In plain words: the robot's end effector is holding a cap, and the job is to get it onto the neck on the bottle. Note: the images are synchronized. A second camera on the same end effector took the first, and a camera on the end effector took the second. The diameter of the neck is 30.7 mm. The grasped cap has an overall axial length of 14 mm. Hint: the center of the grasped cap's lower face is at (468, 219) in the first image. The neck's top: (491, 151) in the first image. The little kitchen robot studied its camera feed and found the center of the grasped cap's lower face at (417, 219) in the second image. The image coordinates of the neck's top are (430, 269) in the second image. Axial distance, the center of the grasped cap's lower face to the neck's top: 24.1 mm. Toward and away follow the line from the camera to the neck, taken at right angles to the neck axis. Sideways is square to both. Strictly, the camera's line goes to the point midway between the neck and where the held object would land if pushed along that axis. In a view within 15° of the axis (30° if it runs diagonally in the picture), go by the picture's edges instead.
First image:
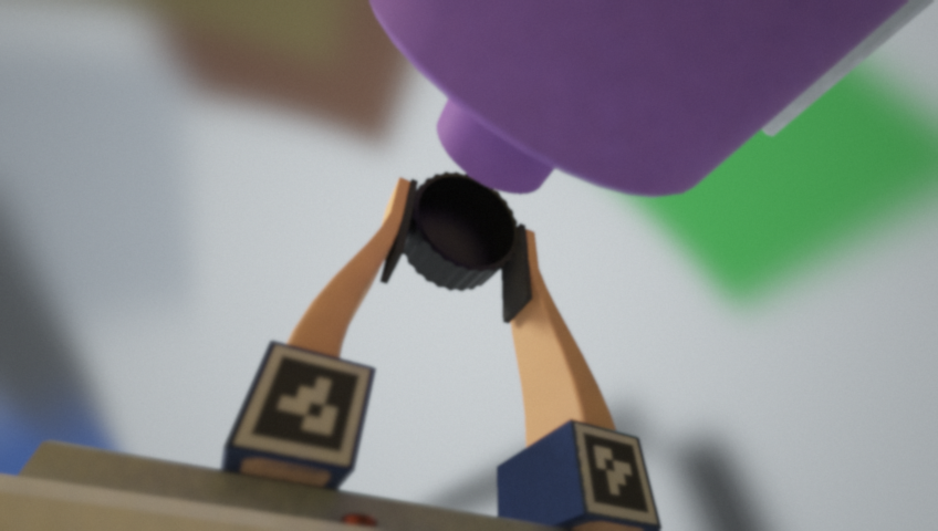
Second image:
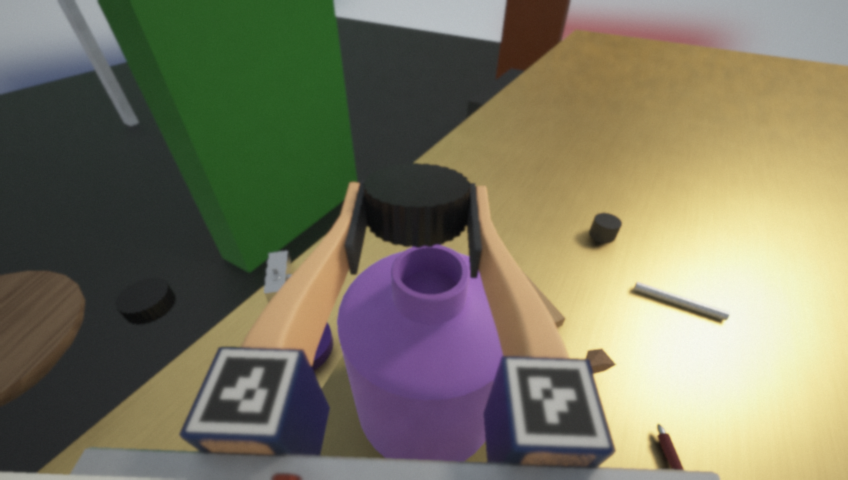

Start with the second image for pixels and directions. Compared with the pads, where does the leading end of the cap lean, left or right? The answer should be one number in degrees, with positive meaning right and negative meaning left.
0
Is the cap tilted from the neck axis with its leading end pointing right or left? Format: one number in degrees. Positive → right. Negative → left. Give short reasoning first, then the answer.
Leading end at (417, 219)
10 mm back along its center line: (417, 193)
If it were straight, that would be at (417, 196)
The difference has a component of 0.1 px right
At about 3.02 px/mm, that's 0.1 / 3.02 = 0.0 mm
Its rear end leans asin(0.0 / 10) = 0° that way
Answer: 0
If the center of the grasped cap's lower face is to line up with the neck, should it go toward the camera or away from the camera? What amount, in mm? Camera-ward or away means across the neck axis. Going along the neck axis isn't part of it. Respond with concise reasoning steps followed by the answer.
The second image: leading end at (417, 219), neck at (430, 269)
The first image: leading end at (468, 219), neck at (491, 151)
Let g be the gap along the axis, d the offset away from the second image's camera, and s the offset to the right in the second image
s ≈ -5.0 mm
In the second image it looks 17.0 mm out along the axis: 0.69 g + 0.72 d + 0.02 s = 17.0
In the first image it looks 20.0 mm out along the axis: 0.87 g - 0.48 d + 0.13 s = 20.0
Solving: g = 24.1 mm, d = 0.7 mm
Answer: 0.7 mm toward
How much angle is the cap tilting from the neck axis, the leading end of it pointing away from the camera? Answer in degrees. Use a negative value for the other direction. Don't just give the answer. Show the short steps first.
If it were straight, the cap would be seen about 51° from end-on
It's seen about 61° from end-on
Its rear end leans 61 - 51 = 10° away from the camera, so its leading end points toward the camera
Answer: -10
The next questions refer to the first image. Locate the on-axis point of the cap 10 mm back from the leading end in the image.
(455, 235)
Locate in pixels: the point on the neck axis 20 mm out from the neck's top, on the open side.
(459, 204)
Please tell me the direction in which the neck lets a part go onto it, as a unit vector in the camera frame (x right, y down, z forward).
[0.43, -0.57, -0.70]
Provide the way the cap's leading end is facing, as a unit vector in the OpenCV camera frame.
[0.41, -0.45, -0.79]
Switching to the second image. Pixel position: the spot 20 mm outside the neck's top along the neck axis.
(431, 230)
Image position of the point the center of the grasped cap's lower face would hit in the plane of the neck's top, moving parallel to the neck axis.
(417, 268)
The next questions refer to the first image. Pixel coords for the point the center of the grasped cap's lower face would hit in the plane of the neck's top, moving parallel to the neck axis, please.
(509, 157)
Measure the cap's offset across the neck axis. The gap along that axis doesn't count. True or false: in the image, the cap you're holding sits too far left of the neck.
False
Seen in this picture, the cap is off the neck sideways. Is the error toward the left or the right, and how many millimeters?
Toward the right, 4.6 mm
